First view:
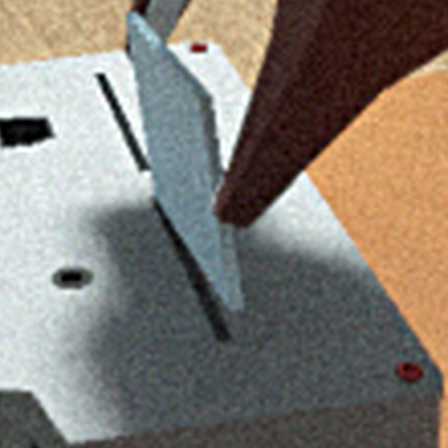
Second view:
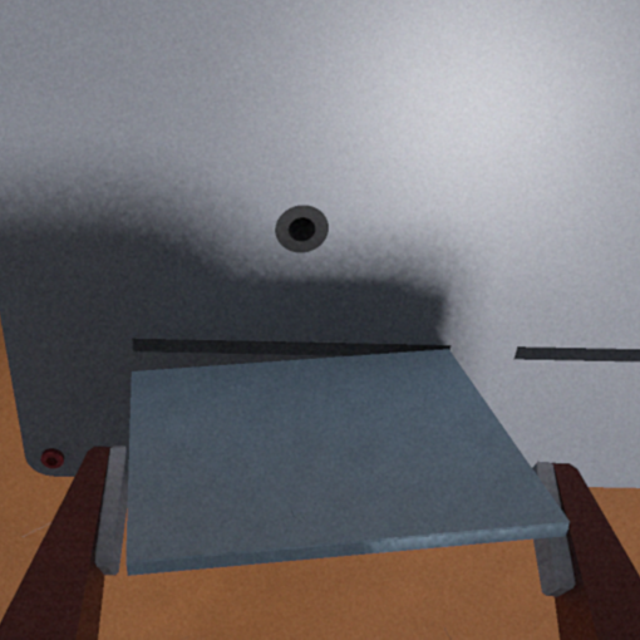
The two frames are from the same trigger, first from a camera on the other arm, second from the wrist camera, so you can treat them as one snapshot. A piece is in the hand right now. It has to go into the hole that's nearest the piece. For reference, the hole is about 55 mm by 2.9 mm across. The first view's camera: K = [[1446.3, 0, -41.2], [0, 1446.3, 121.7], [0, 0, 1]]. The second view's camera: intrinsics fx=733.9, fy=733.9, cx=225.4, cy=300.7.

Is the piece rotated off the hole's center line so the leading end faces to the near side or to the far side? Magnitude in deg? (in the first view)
4.3 deg to the near side

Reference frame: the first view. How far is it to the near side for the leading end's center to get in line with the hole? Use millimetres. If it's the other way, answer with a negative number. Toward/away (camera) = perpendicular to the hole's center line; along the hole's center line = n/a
+0.4

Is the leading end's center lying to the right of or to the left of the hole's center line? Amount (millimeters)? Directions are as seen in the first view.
1.3 mm right

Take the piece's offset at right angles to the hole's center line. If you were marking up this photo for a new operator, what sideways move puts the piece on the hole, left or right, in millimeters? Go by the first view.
Left, 1.3 mm

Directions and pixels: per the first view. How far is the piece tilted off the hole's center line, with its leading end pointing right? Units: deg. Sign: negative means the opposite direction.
+6.6

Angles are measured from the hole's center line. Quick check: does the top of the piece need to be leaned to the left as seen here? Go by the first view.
No.

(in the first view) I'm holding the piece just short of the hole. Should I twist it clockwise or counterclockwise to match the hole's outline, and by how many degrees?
Clockwise, 2.2 degrees.

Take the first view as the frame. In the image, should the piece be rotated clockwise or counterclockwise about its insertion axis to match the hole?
clockwise
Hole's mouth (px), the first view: (188, 262)
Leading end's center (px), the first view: (194, 247)
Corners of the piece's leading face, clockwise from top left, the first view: (154, 196), (165, 194), (243, 309), (230, 312)
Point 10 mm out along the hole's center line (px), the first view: (187, 218)
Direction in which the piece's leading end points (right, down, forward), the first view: [0.20, 0.92, 0.35]
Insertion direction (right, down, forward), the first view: [0.09, 0.90, 0.43]
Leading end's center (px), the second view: (292, 365)
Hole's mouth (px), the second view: (291, 348)
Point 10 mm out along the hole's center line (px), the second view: (295, 385)
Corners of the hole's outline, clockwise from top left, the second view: (132, 338), (451, 345), (448, 358), (132, 351)
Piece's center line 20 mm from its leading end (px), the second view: (316, 439)
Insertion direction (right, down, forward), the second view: [0.00, -0.55, 0.84]
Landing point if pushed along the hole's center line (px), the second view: (291, 354)
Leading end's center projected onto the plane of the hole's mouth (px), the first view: (195, 261)
